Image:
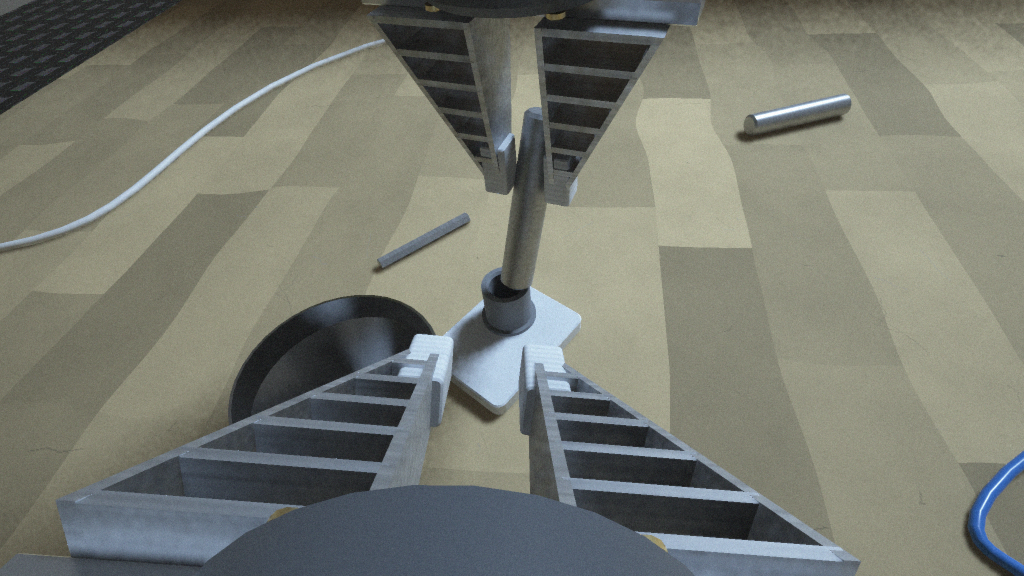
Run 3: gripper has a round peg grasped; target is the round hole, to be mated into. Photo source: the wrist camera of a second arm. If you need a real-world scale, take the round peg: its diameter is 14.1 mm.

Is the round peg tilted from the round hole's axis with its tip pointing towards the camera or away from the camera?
Towards
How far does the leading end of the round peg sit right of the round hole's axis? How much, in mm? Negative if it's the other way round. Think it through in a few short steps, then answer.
Tip at [516, 282], round hole at [505, 284]
Gap along the axis ≈ 2.9 mm
Pushed straight in, it lands at [516, 287]
Its miss has a component of 10.8 px right
Scale that way ≈ 2.25 px/mm
Offset = 10.8 / 2.25 = 4.8 mm
So: 4.8
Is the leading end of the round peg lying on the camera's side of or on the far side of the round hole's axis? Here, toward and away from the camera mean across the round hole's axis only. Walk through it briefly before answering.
Tip at [516, 282], round hole at [505, 284]
Gap along the axis ≈ 2.9 mm
Pushed straight in, it lands at [516, 287]
Its miss has a component of 4.2 px towards the camera
Scale that way ≈ 1.66 px/mm
Offset = 4.2 / 1.66 = 2.5 mm
So: Camera's side
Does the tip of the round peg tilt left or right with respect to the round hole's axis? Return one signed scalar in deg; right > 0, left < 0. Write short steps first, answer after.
Tip at [516, 282]
50 mm back along its center line: [533, 174]
If it were straight, that would be at [506, 189]
The difference has a component of 30.0 px right
At about 2.68 px/mm, that's 30.0 / 2.68 = 11.2 mm
Its top leans asin(11.2 / 50) = 13° that way, so its tip points left
So: -13
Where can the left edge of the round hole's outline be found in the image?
[488, 286]
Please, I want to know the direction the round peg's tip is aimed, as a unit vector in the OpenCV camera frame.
[-0.13, 0.83, 0.55]
